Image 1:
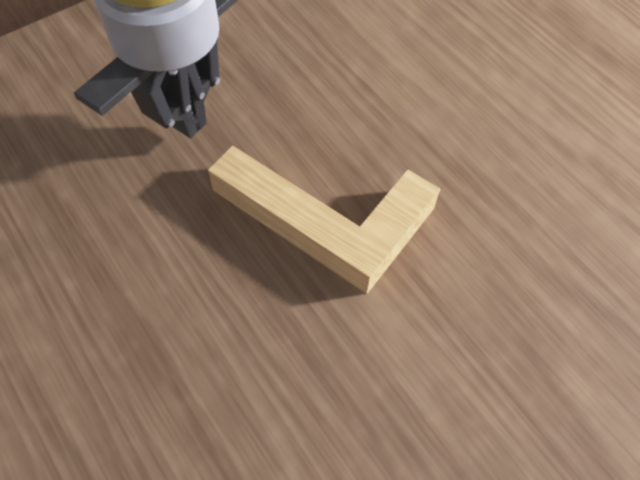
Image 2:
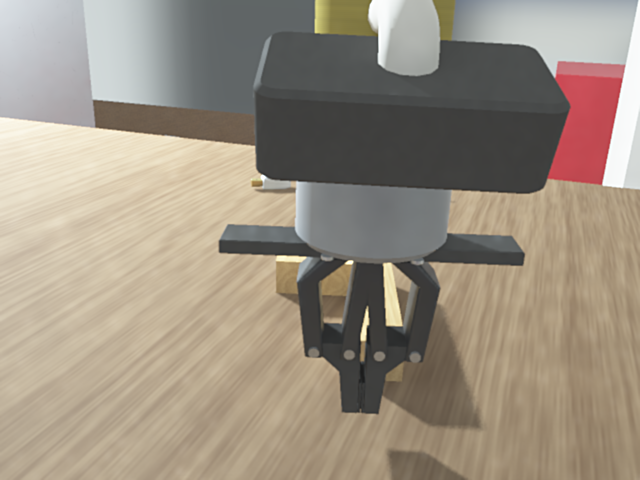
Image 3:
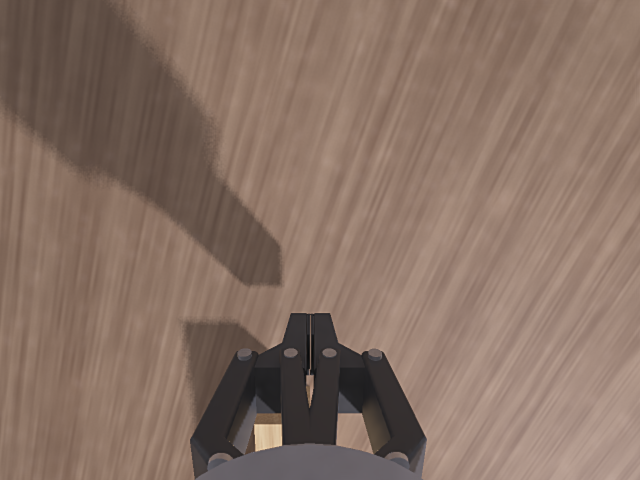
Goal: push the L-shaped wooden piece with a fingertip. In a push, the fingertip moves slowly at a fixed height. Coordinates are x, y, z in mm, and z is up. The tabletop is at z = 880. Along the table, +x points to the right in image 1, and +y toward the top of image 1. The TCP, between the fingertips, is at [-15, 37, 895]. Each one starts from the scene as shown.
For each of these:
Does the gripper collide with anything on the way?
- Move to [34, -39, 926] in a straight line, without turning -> No
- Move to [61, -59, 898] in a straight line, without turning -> Yes
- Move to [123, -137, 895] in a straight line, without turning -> Yes
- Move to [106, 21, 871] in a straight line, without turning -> Yes
